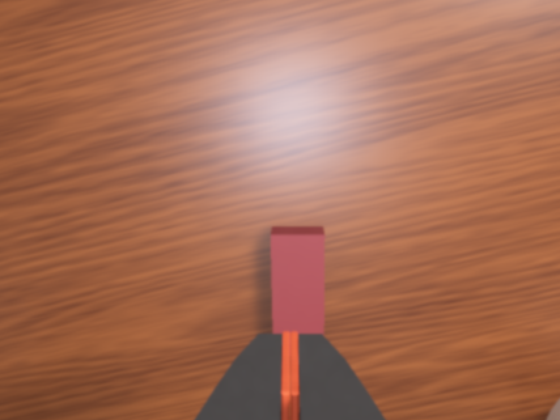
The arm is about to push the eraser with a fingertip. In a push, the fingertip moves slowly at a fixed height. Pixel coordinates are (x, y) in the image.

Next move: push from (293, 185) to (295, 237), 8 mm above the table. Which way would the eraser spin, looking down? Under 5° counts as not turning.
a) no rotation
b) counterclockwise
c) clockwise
a
